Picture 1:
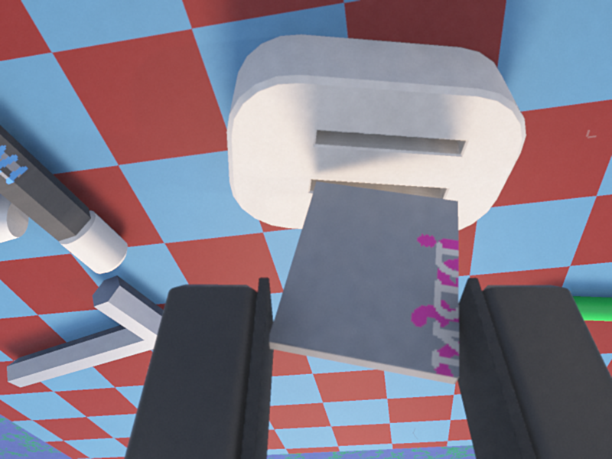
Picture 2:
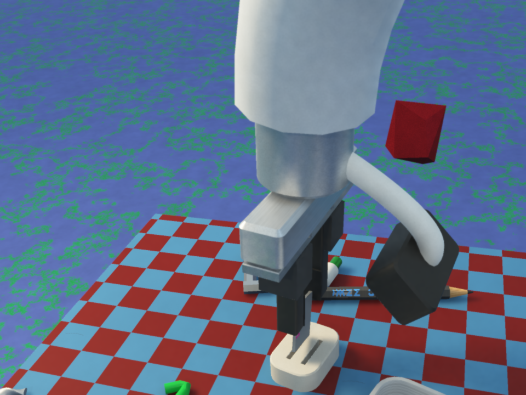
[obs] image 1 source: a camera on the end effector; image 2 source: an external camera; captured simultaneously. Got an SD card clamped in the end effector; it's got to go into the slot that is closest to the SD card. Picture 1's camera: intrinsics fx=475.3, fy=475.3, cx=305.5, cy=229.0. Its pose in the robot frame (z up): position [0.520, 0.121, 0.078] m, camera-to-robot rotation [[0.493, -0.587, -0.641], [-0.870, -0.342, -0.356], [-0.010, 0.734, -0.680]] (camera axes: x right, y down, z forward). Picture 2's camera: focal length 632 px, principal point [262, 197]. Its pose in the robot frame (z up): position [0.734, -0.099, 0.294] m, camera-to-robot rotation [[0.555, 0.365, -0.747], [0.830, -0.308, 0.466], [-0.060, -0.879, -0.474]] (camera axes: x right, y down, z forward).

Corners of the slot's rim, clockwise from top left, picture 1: [311, 180], [447, 189], [443, 200], [309, 192]
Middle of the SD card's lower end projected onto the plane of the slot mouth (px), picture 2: [301, 348]
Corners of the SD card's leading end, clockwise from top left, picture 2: [306, 334], [309, 335], [294, 352], [291, 351]

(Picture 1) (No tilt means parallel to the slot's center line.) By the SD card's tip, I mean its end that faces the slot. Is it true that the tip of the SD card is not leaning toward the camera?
Yes
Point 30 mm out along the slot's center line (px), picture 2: [295, 309]
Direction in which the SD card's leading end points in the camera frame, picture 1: [0.21, -0.71, 0.67]
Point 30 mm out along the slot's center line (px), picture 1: [398, 337]
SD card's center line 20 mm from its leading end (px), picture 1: [371, 287]

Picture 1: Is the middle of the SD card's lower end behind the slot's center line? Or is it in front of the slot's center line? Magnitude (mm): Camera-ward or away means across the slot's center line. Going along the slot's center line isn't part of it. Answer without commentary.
3 mm in front
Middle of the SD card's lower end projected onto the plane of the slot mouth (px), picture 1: [382, 179]

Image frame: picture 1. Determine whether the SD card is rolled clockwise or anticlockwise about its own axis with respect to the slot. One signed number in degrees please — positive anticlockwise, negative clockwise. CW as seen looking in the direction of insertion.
5

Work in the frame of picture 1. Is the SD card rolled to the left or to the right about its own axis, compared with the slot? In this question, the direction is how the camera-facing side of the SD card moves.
Left
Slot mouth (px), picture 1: [378, 190]
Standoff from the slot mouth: 4 mm
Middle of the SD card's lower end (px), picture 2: [300, 343]
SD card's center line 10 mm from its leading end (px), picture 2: [301, 329]
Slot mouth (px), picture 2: [297, 346]
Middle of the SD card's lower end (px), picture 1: [385, 194]

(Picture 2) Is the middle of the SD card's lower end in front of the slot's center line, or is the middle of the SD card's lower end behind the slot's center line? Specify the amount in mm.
2 mm in front

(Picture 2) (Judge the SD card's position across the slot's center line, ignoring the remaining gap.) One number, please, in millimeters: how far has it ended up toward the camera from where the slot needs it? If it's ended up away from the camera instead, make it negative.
+2 mm
